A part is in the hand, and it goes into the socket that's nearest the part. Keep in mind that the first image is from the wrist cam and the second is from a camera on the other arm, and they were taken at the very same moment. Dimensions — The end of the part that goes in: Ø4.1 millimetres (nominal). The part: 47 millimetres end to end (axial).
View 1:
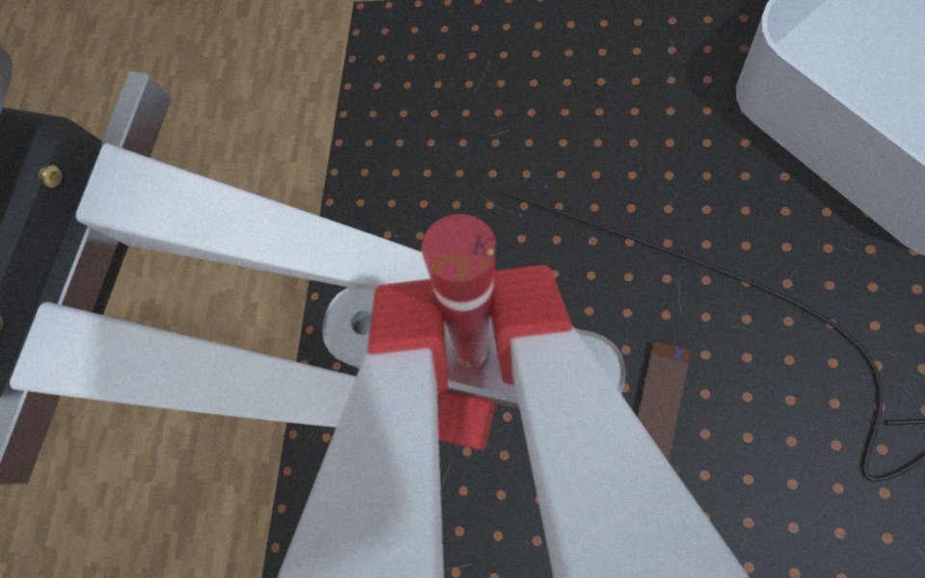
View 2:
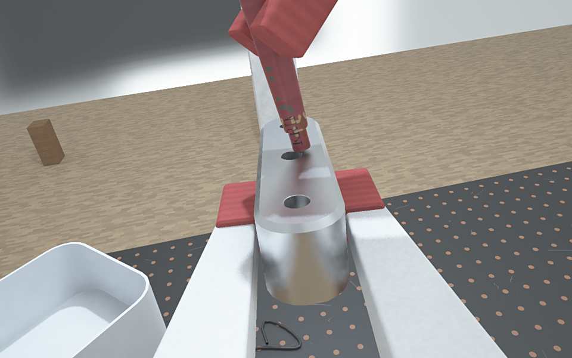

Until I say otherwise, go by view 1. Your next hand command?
Tilt the part's back end 5° to the left and 8° toward the bottom of the picture, pivoting on its leading end. Move the part 1 mm to the left and 3 mm toward the top of the picture. Then guide it straight in.
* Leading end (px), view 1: (472, 360)
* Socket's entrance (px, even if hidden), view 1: (467, 345)
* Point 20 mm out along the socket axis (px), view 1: (451, 325)
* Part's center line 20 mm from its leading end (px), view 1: (468, 323)
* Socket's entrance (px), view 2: (291, 155)
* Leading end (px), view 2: (302, 148)
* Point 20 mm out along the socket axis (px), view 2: (280, 63)
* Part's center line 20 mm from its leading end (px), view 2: (276, 59)
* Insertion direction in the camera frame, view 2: [0.11, 0.89, 0.43]
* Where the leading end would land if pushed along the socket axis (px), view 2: (302, 151)
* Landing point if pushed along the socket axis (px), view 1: (472, 360)
